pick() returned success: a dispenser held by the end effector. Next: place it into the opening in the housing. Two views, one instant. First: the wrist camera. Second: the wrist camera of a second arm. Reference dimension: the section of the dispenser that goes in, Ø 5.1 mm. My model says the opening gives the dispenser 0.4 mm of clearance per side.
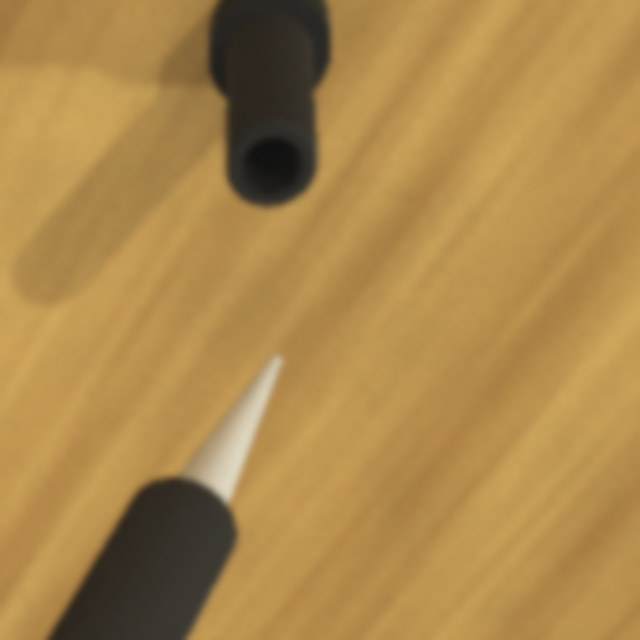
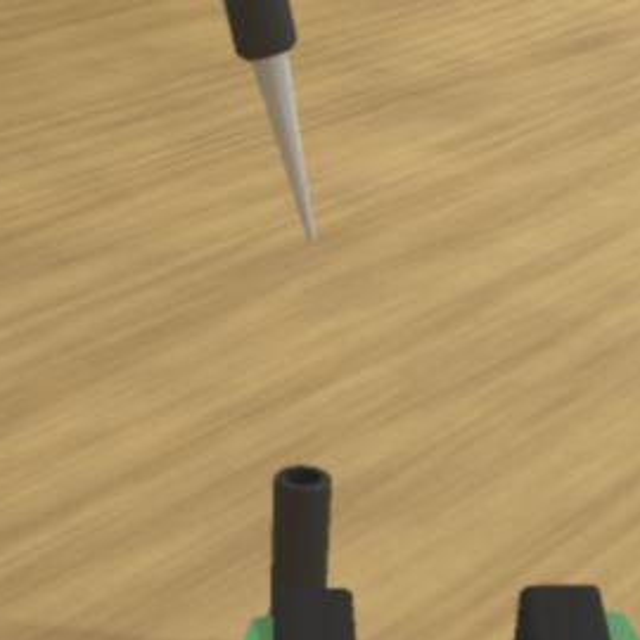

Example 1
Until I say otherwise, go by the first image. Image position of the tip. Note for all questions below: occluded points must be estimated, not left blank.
[274, 360]
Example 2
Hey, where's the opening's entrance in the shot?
[271, 166]
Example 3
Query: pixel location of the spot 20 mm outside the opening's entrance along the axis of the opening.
[273, 266]
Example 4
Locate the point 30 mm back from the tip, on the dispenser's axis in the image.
[166, 553]
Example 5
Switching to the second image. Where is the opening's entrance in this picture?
[302, 476]
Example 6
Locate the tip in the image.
[311, 240]
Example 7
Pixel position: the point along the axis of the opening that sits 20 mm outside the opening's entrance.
[307, 349]
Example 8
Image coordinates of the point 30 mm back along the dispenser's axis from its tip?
[260, 17]
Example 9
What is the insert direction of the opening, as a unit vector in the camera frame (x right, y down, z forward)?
[-0.02, 0.84, 0.54]
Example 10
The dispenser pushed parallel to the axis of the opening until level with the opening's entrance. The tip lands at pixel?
[302, 476]
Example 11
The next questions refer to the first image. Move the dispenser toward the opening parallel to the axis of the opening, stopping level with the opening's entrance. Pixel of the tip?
[271, 166]
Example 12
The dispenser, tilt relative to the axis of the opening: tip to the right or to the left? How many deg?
Right, 15°
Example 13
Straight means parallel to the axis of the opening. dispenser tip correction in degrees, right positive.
-15
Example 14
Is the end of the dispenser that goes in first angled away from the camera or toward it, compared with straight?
away
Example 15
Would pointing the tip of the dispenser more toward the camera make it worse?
No
